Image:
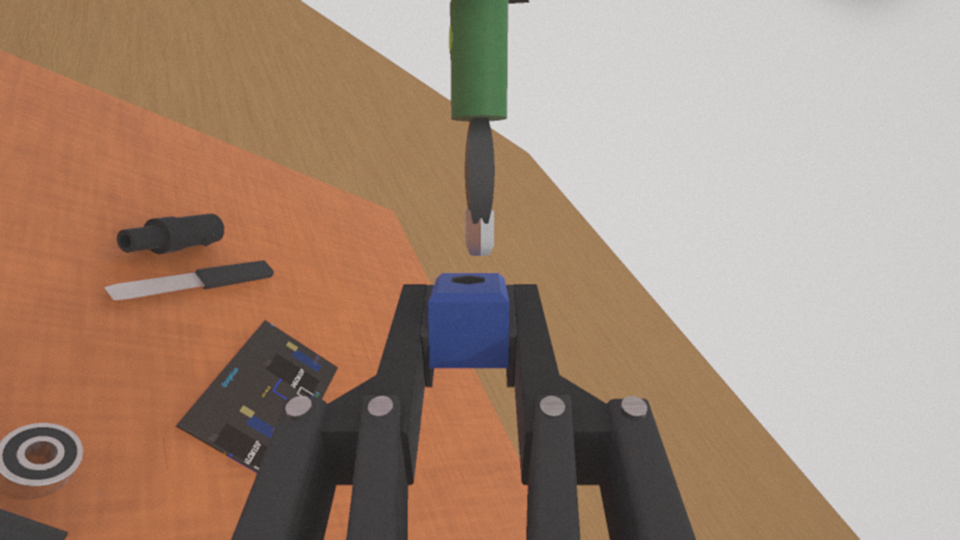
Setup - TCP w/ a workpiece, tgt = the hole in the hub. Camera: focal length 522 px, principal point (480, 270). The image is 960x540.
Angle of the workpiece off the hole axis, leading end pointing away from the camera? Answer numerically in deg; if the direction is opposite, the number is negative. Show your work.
If it were straight, the workpiece would be seen about 79° from end-on
It's seen about 81° from end-on
Its tail end leans 81 - 79 = 2° away from the camera, so its leading end points toward the camera
=> -2
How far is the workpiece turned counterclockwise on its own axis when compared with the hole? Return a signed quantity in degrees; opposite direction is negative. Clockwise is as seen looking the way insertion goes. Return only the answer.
7
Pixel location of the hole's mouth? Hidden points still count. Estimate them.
(468, 279)
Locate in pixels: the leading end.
(479, 254)
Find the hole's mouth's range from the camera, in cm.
12.8 cm
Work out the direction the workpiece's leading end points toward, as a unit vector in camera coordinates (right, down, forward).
[0.00, 0.98, 0.19]
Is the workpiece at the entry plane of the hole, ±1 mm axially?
no
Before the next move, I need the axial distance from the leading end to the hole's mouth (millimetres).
6.0
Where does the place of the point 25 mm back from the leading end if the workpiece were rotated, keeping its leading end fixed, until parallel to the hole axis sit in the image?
(479, 150)
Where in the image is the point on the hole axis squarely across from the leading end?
(468, 256)
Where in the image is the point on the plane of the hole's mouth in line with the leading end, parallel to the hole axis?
(479, 277)
